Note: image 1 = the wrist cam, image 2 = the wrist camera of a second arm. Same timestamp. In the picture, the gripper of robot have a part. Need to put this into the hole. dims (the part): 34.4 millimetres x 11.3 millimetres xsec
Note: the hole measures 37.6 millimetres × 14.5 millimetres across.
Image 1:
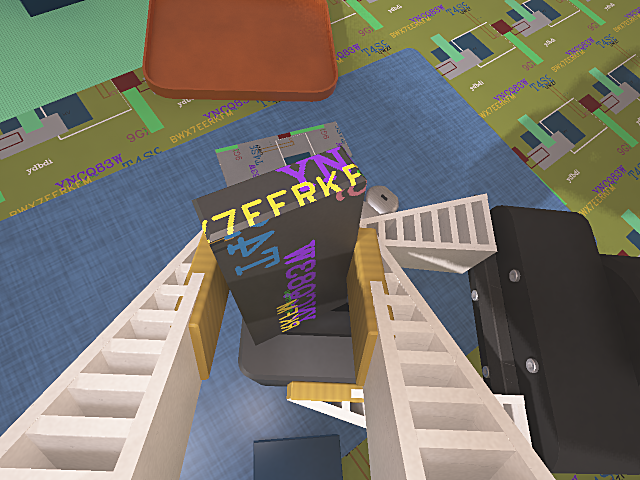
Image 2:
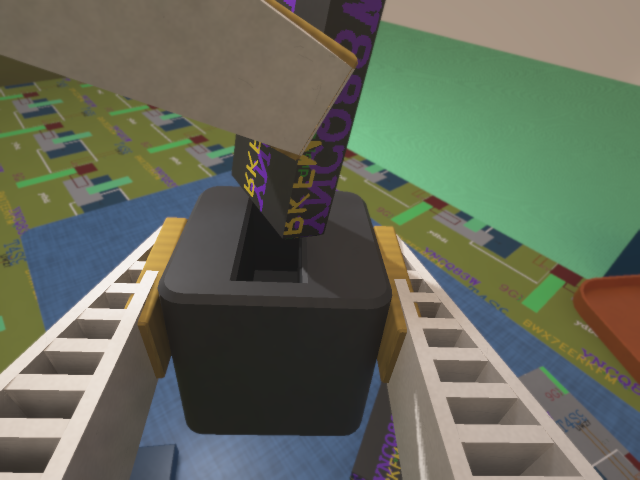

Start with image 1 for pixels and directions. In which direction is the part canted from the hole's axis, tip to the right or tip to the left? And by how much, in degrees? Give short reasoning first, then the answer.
Tip at (295, 311)
50 mm back along its center line: (286, 235)
If it were straight, that would be at (294, 263)
The difference has a component of 9.2 px to the left
At about 4.18 px/mm, that's 9.2 / 4.18 = 2.2 mm
Its rear end leans asin(2.2 / 50) = 3° that way, so its tip points to the right
Answer: 3 deg right

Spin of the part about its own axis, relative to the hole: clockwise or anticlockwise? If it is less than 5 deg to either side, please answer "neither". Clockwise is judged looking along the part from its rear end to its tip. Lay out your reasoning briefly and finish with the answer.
Across its tip, its midline runs from (252, 330) to (336, 292)
Matched to the hole, that would run from (249, 309) to (341, 312)
So it's rolled about 28° anticlockwise
Answer: anticlockwise

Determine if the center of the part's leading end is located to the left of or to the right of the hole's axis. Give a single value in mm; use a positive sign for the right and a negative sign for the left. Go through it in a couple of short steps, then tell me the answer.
Tip at (295, 311), hole at (313, 312)
Gap along the axis ≈ 4.0 mm
Pushed straight in, it lands at (295, 313)
Its miss has a component of 18.2 px to the left
Scale that way ≈ 2.74 px/mm
Offset = 18.2 / 2.74 = 6.6 mm
Answer: -6.6

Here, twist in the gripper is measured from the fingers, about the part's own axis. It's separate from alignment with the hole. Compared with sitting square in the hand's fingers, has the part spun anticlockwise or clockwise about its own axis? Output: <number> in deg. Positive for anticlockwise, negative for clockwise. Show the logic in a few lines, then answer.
Across its tip, its midline runs from (252, 330) to (336, 292)
Square in the fingers, that would run from (249, 310) to (341, 312)
So it's rolled about 27° anticlockwise
Answer: 27

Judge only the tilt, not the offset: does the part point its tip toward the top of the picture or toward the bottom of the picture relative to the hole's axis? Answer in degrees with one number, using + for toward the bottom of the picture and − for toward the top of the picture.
8

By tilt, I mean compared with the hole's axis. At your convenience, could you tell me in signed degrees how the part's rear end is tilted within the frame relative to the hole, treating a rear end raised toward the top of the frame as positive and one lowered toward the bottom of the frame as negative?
+8°
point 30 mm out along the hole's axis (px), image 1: (317, 289)
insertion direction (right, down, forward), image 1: [-0.03, 0.41, 0.91]
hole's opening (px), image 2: (274, 231)
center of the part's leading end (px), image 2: (272, 204)
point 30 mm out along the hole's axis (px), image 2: (275, 113)
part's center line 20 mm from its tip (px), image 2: (286, 131)
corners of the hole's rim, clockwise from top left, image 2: (253, 195), (301, 197), (302, 279), (235, 277)
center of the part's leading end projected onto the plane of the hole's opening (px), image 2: (272, 217)

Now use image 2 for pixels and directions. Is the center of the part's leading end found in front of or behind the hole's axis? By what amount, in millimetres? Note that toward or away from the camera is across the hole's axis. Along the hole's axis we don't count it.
6.6 mm behind
